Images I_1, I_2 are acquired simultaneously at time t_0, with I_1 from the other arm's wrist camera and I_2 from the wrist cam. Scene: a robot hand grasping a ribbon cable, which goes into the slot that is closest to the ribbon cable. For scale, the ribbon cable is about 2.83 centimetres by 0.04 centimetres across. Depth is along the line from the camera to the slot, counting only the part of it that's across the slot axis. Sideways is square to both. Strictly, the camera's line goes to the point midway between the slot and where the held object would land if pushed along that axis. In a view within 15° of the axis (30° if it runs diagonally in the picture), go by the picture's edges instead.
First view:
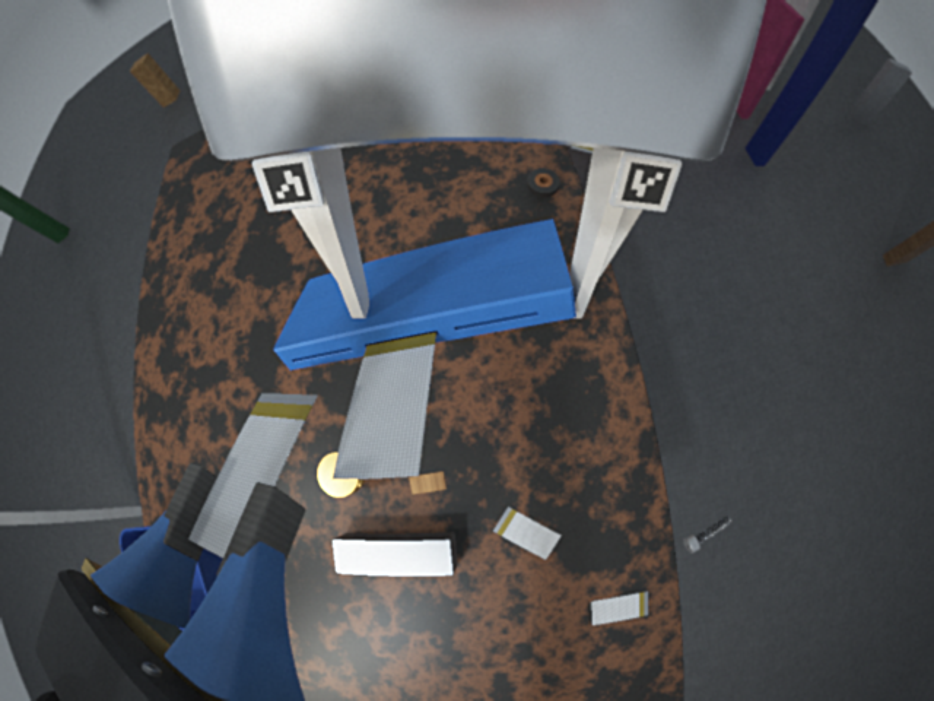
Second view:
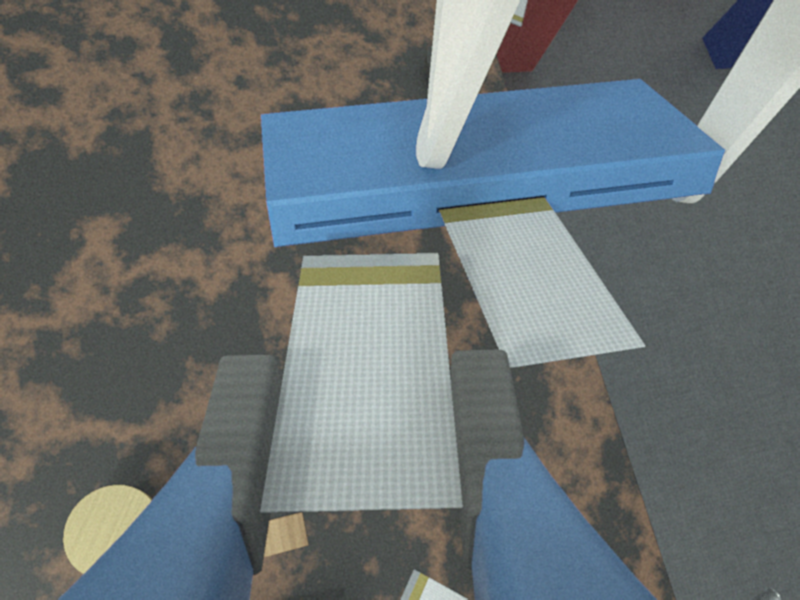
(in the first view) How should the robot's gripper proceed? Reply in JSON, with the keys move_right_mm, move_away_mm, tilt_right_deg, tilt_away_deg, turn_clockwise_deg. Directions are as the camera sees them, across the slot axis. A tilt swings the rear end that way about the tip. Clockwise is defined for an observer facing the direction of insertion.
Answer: {"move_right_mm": 6.3, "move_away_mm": 6.3, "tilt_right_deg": 7, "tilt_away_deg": -7, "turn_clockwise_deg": 0}

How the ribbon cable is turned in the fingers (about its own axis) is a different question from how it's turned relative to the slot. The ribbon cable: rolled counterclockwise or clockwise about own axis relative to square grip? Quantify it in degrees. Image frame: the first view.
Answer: 0°
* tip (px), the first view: [288, 394]
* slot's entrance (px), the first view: [320, 355]
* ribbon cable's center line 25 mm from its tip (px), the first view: [256, 455]
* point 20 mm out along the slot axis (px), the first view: [306, 394]
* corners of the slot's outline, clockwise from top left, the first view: [291, 359], [350, 347], [352, 350], [293, 362]
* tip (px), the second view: [370, 255]
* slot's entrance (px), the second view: [354, 220]
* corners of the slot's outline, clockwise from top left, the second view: [295, 225], [412, 211], [412, 216], [295, 230]
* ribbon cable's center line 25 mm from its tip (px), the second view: [367, 337]
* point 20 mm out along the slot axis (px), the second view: [366, 269]
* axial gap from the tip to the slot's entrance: 27.0 mm
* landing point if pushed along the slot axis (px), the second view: [353, 189]
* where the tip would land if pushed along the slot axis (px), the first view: [310, 340]
